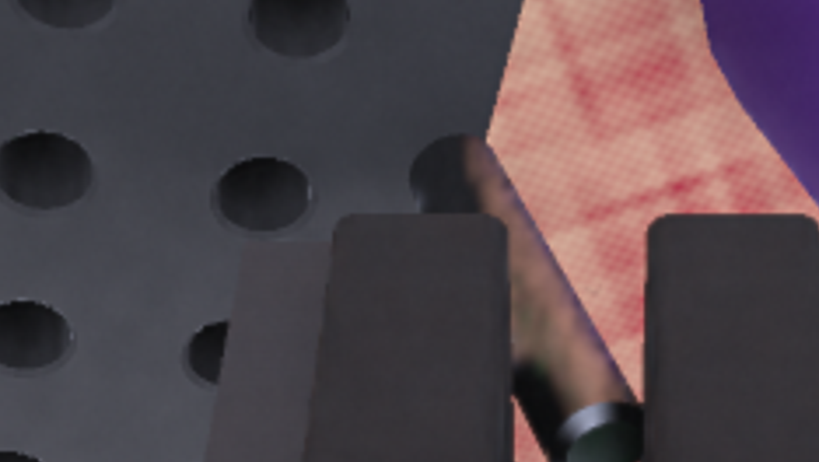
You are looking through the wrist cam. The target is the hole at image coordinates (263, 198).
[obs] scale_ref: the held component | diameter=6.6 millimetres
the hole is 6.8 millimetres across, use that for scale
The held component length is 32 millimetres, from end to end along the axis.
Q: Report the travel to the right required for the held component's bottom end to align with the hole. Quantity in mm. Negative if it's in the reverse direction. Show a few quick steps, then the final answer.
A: Tip at x=449, y=167, hole at x=263, y=198
Gap along the axis ≈ 2.5 mm
Pushed straight in, it lands at x=446, y=146
Its miss has a component of 187.0 px to the right
Scale that way ≈ 13.96 px/mm
Offset = 187.0 / 13.96 = 13.4 mm
So: -13.4

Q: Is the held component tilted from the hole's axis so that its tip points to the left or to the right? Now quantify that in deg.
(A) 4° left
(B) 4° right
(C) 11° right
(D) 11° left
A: D

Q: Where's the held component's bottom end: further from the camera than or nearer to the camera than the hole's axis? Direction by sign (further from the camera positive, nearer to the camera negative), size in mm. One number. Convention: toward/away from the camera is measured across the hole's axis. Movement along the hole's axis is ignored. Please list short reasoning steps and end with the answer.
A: Tip at x=449, y=167, hole at x=263, y=198
Gap along the axis ≈ 2.5 mm
Pushed straight in, it lands at x=446, y=146
Its miss has a component of 34.6 px nearer to the camera
Scale that way ≈ 11.07 px/mm
Offset = 34.6 / 11.07 = 3.1 mm
So: -3.1

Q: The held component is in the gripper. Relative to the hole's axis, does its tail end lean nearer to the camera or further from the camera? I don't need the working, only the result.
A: nearer
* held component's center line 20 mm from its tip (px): x=539, y=333
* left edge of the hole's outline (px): x=216, y=203
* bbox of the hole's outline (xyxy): [216, 161, 311, 235]
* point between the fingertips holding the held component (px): x=577, y=372
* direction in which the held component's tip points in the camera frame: [-0.33, -0.54, 0.77]
